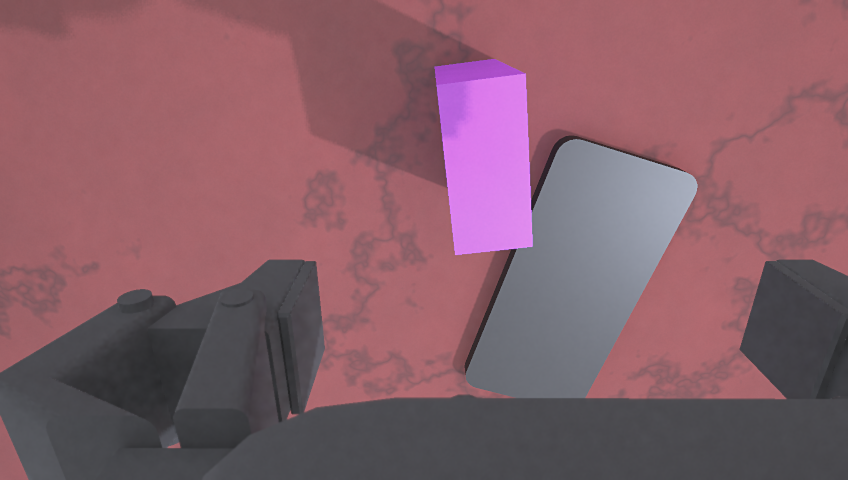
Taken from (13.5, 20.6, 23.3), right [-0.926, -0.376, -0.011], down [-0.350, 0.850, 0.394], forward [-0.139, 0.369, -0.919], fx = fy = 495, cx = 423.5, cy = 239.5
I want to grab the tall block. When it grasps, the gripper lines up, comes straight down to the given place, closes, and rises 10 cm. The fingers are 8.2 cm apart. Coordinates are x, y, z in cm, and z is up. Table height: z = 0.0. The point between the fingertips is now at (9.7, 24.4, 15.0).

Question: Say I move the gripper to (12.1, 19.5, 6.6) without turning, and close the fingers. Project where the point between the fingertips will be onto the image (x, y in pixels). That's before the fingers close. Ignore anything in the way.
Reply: (485, 8)

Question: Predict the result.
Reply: The fingers miss it, and close on air.

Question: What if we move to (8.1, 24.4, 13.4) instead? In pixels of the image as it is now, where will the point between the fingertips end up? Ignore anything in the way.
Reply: (586, 293)

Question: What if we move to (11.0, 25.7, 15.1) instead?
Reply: (447, 335)

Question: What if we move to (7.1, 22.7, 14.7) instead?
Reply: (694, 272)

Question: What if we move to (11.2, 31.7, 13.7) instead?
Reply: (350, 478)

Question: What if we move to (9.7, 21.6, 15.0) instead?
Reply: (610, 173)

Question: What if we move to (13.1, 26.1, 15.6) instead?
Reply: (336, 333)

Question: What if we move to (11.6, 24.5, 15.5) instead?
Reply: (444, 290)
